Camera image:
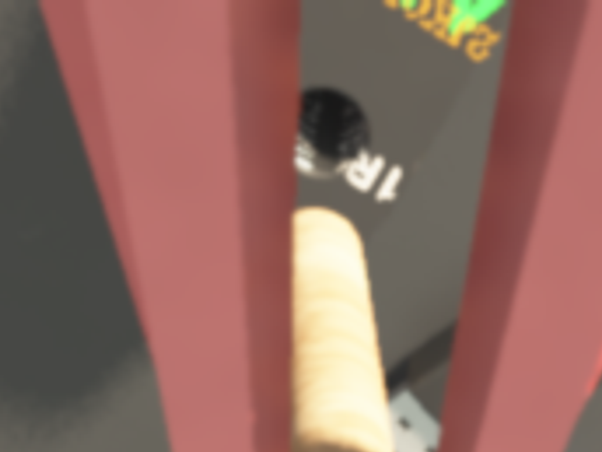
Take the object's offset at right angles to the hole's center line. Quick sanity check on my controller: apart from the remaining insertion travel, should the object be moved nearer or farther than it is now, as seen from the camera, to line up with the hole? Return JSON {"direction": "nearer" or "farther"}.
{"direction": "farther"}
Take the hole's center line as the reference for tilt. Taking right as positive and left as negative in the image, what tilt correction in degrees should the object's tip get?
8°
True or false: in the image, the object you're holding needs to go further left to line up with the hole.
True
